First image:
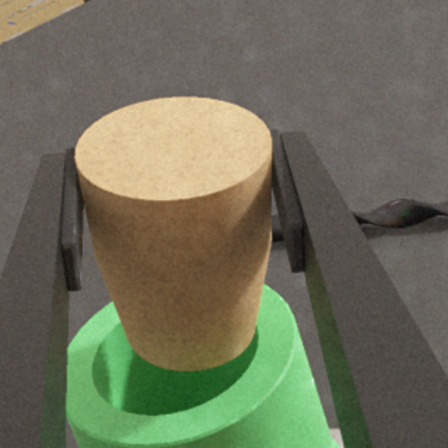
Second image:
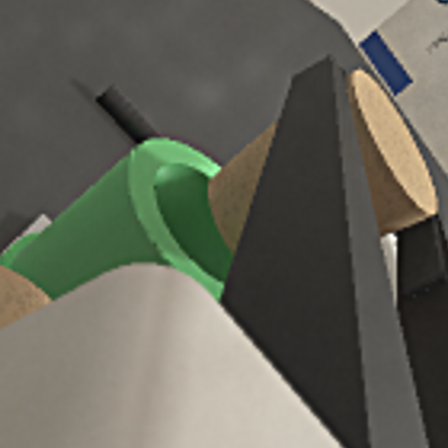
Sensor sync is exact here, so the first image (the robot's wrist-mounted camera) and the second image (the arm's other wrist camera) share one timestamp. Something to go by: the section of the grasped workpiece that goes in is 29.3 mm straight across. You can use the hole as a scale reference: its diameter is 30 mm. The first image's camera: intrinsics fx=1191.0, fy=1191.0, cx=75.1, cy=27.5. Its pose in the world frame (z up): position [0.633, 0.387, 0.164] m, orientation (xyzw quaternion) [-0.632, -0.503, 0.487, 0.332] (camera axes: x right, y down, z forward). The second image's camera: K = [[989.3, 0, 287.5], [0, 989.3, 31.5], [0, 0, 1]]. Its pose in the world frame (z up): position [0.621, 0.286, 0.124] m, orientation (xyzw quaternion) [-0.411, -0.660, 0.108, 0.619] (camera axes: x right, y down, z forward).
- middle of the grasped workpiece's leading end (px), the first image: [190, 326]
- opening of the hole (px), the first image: [174, 351]
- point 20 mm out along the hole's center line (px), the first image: [140, 259]
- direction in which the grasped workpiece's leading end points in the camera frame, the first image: [0.12, 0.90, 0.42]
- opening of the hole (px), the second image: [210, 223]
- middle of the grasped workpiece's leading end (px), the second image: [240, 223]
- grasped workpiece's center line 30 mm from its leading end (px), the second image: [367, 155]
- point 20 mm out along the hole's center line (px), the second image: [281, 164]
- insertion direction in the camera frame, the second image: [-0.71, 0.63, 0.30]
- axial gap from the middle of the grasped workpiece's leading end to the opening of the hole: 4.3 mm
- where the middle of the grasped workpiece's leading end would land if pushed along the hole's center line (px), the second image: [225, 235]
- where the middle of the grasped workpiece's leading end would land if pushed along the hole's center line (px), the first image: [197, 345]
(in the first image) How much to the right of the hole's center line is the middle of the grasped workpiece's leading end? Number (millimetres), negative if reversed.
4.0
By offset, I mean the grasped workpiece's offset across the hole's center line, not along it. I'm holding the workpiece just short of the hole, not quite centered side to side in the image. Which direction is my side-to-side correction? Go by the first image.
Leftward.
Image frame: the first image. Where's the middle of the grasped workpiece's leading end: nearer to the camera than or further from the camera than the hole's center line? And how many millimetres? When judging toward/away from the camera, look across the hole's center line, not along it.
nearer, 0.8 mm
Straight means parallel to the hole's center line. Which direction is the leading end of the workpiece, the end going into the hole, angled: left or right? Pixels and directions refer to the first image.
left
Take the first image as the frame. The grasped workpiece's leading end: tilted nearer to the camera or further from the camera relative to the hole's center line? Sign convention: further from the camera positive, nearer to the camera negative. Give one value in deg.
2
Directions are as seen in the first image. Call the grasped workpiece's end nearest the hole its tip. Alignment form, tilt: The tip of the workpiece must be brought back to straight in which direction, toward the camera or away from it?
The tip must be brought back 2° toward the camera.
